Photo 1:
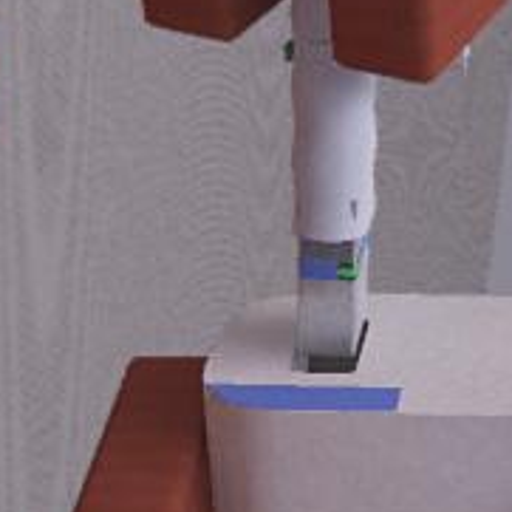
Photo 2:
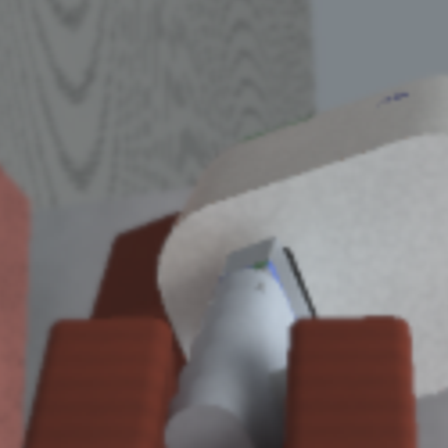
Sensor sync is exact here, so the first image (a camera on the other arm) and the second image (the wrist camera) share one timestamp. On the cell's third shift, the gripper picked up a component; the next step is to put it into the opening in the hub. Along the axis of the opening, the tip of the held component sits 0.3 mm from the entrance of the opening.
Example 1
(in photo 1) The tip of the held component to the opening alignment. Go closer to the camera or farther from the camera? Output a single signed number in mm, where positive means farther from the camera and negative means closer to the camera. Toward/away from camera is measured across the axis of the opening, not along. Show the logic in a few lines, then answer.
Photo 1: tip at (333, 332), opening at (330, 344)
Photo 2: tip at (274, 293), opening at (280, 308)
Let g be the gap along the axis, d the offset away from photo 1's camera, and s the offset to the right in photo 1
s ≈ 0.3 mm
In photo 1 it looks 0.9 mm out along the axis: 0.9 g + 0.43 d = 0.9
In photo 2 it looks -1.0 mm out along the axis: 0.39 g - 0.62 d - 0.68 s = -1.0
Solving: g = 0.3 mm, d = 1.5 mm
=> -1.5

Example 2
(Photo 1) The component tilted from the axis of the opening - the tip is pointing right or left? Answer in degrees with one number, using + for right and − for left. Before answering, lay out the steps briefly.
Tip at (333, 332)
20 mm back along its center line: (334, 92)
If it were straight, that would be at (323, 93)
The difference has a component of 11.3 px right
At about 13.29 px/mm, that's 11.3 / 13.29 = 0.9 mm
Its back end leans asin(0.9 / 20) = 3° that way, so its tip points left
=> -3
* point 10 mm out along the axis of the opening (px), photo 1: (325, 227)
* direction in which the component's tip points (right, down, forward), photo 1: [-0.05, 0.94, 0.35]
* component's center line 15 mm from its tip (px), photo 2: (254, 361)
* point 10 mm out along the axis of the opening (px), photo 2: (265, 357)
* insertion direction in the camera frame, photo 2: [0.09, -0.26, 0.96]
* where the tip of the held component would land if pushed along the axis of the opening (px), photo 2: (274, 291)
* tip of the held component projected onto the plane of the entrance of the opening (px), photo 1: (333, 336)
